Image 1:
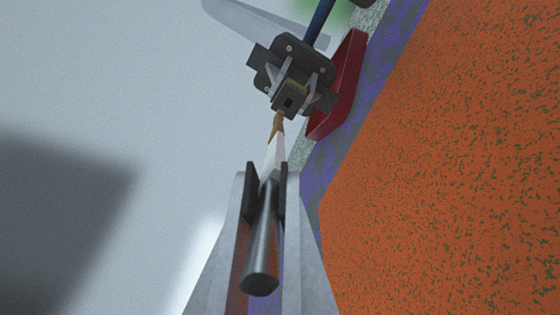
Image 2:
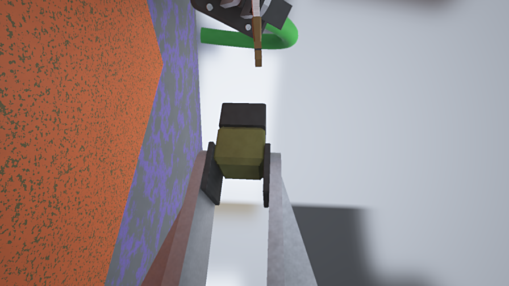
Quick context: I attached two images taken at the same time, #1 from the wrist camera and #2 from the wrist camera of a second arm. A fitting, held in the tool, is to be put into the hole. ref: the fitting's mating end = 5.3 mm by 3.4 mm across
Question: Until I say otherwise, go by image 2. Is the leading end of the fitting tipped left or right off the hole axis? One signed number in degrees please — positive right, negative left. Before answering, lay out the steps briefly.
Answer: Leading end at [258, 63]
30 mm back along its center line: [256, 22]
If it were straight, that would be at [261, 21]
The difference has a component of 4.7 px left
At about 1.91 px/mm, that's 4.7 / 1.91 = 2.5 mm
Its back end leans asin(2.5 / 30) = 5° that way, so its leading end points right
Final answer: +5
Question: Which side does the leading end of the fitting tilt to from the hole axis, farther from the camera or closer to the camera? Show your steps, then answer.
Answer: Leading end at [258, 63]
30 mm back along its center line: [256, 22]
If it were straight, that would be at [261, 21]
The difference has a component of 1.6 px farther from the camera
At about 1.78 px/mm, that's 1.6 / 1.78 = 0.9 mm
Its back end leans asin(0.9 / 30) = 2° that way, so its leading end points closer to the camera
Final answer: closer
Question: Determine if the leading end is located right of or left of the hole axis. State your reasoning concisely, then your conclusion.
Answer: Leading end at [258, 63], hole at [245, 117]
Gap along the axis ≈ 29.1 mm
Pushed straight in, it lands at [254, 115]
Its miss has a component of 8.9 px right
Scale that way ≈ 2.48 px/mm
Offset = 8.9 / 2.48 = 3.6 mm
Final answer: right
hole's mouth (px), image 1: [288, 103]
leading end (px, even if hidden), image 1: [279, 113]
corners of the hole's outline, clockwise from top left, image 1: [287, 97], [293, 100], [288, 108], [283, 105]
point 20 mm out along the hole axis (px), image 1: [285, 113]
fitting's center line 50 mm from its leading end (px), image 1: [272, 166]
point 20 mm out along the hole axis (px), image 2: [249, 79]
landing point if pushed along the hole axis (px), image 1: [284, 98]
